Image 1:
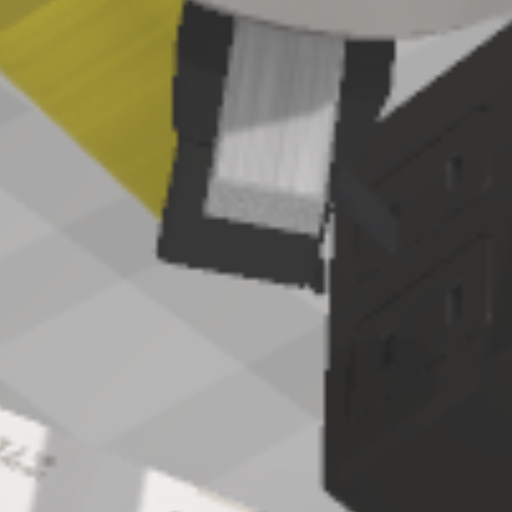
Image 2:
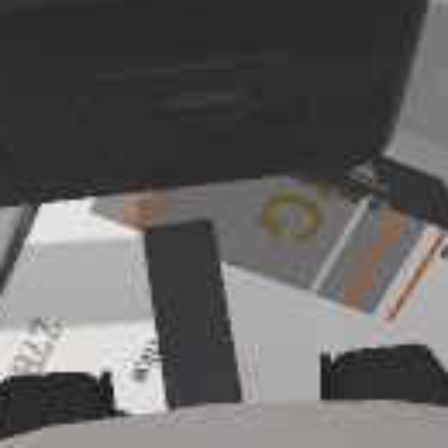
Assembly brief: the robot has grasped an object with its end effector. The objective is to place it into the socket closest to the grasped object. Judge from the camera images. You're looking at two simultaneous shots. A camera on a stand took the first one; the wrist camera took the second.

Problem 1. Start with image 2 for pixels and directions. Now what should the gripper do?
Tilt the object's rear end 3 degrees left and 5 degrees away from the camera, pivoting on its tip. Shift the object 0.4 cm right. Then slide it straight in.
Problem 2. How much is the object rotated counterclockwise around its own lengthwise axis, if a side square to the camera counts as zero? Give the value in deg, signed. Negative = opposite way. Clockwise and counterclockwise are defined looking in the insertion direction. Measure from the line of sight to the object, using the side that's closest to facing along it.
0
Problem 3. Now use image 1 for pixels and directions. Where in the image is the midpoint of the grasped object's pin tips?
(359, 259)
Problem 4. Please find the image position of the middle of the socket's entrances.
(419, 326)
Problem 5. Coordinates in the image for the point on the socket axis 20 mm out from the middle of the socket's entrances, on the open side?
(320, 242)
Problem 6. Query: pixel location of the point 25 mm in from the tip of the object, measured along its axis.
(245, 150)
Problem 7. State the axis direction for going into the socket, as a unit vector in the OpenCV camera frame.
[0.65, 0.62, 0.44]
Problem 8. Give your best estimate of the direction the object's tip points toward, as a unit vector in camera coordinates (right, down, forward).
[0.58, 0.63, 0.51]
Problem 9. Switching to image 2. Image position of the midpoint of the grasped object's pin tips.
(181, 249)
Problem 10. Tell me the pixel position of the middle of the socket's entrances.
(206, 123)
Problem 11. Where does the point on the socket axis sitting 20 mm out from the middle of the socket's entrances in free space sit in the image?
(229, 326)
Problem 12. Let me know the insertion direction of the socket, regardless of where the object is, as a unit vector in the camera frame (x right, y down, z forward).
[-0.10, -0.91, 0.40]
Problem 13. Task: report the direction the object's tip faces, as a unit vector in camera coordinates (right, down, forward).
[-0.14, -0.87, 0.48]
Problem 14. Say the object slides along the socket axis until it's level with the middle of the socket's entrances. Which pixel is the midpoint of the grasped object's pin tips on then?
(169, 128)
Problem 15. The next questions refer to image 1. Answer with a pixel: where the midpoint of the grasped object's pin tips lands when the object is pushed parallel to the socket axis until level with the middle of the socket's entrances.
(419, 310)
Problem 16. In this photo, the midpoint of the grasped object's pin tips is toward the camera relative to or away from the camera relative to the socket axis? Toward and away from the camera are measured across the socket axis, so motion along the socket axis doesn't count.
Away
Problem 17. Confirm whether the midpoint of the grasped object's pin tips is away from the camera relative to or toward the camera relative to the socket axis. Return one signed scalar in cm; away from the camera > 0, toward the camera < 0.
0.3
